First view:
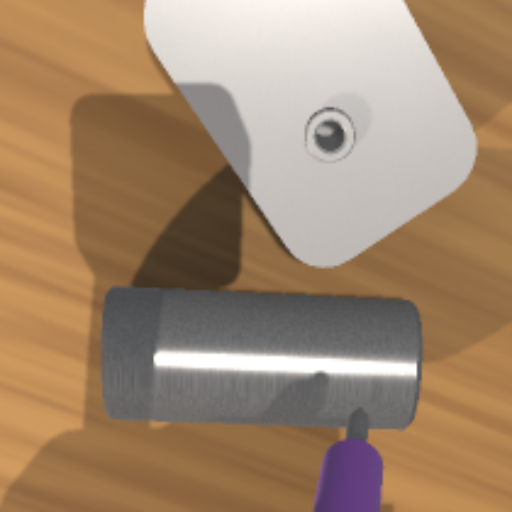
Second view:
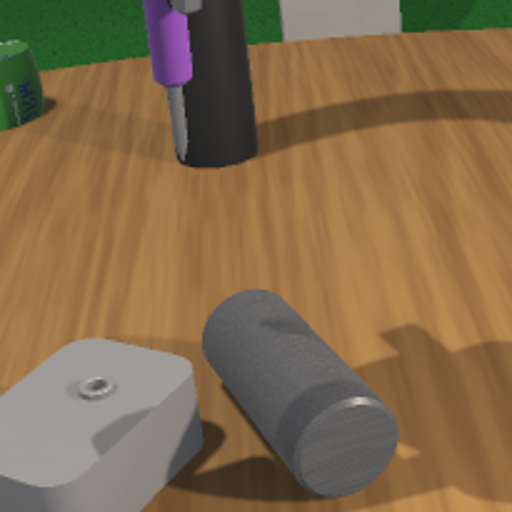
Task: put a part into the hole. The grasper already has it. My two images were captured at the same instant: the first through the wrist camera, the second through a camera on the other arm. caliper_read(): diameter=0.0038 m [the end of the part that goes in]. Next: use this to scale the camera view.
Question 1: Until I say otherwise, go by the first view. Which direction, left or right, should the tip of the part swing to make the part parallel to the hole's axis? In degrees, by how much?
left, 7.7°

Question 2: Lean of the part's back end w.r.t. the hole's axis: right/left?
left

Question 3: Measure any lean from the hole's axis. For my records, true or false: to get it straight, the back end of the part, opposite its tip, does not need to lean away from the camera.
False

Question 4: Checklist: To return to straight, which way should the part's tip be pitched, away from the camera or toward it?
The tip should be pitched 4.2° toward the camera.

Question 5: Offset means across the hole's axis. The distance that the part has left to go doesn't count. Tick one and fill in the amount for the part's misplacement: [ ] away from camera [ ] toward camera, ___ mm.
Away from camera, 34.5 mm
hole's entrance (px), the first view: (330, 136)
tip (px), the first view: (360, 408)
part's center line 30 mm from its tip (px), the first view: (350, 480)
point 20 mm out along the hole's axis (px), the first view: (338, 158)
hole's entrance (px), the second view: (95, 383)
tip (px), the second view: (182, 160)
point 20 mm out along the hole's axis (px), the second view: (83, 322)
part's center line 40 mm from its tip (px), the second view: (166, 23)
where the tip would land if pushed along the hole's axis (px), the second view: (208, 344)
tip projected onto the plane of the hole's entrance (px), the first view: (335, 302)

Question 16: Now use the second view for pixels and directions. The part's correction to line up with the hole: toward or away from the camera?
Toward

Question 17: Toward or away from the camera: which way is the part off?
Away from the camera
